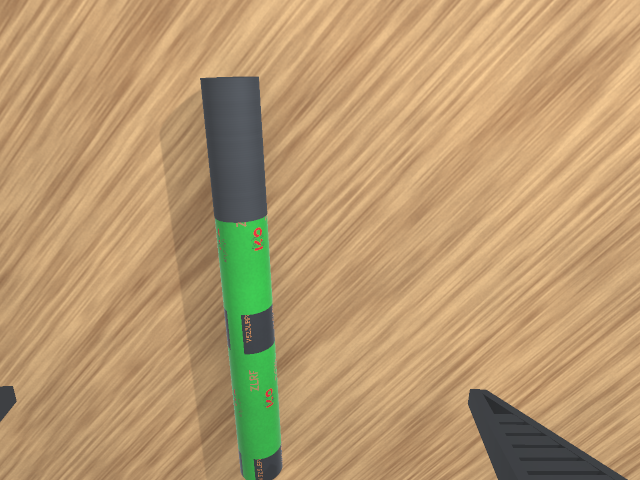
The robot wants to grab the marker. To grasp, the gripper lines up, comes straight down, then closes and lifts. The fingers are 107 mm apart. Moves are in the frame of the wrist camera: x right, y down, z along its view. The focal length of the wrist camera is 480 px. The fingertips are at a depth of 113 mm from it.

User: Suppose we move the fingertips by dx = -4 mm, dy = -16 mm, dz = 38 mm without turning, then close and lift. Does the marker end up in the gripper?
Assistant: No

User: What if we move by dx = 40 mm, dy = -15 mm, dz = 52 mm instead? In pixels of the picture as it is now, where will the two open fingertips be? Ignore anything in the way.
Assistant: (226, 302) and (537, 305)

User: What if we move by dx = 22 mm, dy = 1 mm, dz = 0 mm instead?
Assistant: (110, 397) and (563, 399)

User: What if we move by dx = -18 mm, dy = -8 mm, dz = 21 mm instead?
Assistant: (0, 341) and (383, 344)
